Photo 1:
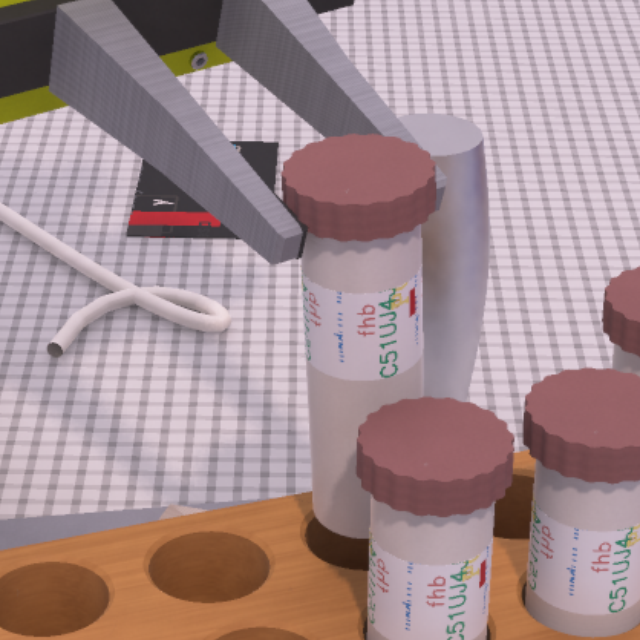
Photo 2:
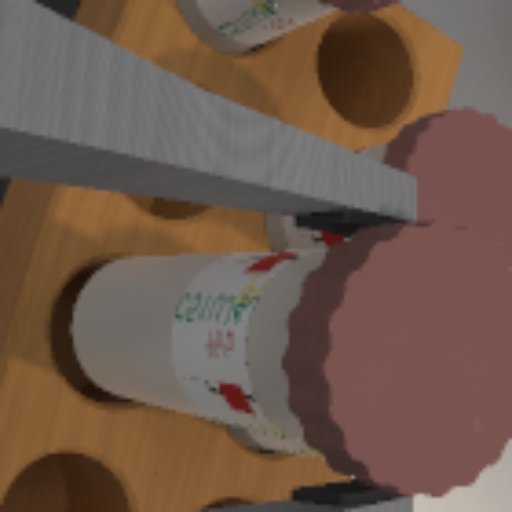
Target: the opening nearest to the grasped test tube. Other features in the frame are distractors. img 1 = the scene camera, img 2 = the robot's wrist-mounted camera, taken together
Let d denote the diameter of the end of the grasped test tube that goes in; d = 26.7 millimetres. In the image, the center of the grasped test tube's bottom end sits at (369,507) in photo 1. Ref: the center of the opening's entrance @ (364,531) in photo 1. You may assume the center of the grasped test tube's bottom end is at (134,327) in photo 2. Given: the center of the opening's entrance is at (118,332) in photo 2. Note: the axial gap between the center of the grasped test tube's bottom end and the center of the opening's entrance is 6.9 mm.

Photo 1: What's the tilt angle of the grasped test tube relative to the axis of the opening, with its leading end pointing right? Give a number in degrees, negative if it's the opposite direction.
3
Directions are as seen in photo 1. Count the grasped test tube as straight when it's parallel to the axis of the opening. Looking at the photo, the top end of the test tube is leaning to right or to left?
left
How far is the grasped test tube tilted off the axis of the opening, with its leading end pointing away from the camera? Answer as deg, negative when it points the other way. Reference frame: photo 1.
2
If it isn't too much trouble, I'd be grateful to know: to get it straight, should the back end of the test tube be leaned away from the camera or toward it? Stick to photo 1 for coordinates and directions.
Away
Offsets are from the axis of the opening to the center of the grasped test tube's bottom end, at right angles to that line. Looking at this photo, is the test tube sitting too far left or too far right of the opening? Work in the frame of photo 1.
It's sitting too far right.
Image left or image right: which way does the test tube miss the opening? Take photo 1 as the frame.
Image right
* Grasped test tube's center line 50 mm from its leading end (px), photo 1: (363,329)
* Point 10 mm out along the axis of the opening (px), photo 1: (365,497)
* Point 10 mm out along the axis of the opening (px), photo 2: (138,331)
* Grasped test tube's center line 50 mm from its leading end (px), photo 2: (264,341)
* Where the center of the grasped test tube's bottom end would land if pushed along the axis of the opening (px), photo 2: (120,327)
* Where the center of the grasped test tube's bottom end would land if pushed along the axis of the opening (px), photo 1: (368,531)
